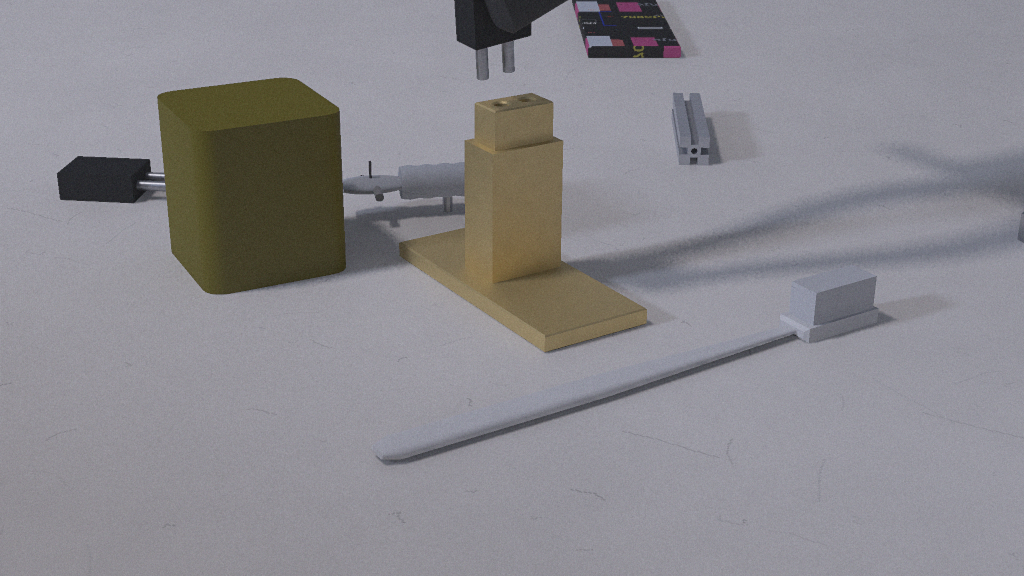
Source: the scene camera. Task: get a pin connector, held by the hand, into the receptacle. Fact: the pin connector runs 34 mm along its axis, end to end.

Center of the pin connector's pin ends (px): [495, 74]
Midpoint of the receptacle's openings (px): [514, 101]
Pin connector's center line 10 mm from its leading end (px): [494, 37]
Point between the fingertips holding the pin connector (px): [478, 4]
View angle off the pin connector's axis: 68.9 degrees
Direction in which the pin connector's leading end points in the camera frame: [0.04, 0.87, 0.49]
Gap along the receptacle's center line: 8 mm
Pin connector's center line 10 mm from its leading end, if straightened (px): [496, 36]
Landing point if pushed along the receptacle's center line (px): [495, 104]
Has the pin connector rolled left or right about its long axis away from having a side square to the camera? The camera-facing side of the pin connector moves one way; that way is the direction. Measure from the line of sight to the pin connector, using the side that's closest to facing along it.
Right
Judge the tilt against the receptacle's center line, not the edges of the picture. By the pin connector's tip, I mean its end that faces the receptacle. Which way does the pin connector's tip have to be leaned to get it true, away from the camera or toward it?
Toward
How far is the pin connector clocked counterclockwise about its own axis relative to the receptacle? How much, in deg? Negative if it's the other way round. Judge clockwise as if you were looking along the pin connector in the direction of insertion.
1.2
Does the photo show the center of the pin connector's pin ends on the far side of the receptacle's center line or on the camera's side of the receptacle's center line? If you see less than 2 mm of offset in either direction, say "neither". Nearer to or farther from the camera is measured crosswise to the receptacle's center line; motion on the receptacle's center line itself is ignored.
Camera's side
